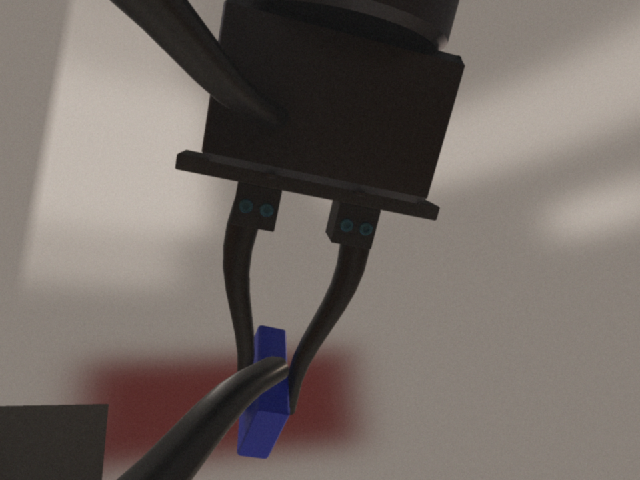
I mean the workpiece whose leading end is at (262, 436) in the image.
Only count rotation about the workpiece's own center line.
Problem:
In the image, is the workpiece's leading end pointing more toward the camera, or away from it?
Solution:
toward
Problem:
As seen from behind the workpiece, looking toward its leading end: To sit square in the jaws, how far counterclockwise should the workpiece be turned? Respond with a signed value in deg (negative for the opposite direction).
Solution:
-6
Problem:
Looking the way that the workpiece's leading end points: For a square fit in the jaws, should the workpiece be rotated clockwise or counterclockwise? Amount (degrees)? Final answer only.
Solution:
clockwise, 6°
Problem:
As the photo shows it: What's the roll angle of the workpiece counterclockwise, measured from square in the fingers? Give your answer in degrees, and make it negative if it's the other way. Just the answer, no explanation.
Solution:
-6
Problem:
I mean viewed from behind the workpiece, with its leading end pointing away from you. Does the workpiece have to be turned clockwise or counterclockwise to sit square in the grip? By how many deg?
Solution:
clockwise, 6°
